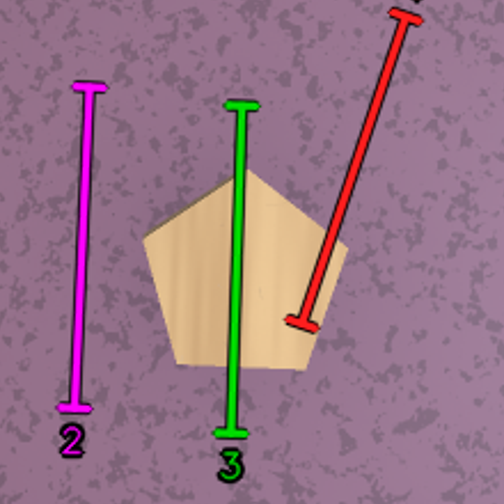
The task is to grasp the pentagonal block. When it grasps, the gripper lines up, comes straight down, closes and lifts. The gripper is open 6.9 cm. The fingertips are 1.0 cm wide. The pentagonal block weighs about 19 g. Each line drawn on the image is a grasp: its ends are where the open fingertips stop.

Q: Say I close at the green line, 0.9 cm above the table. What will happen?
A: It's held firmly, and lifts cleanly.
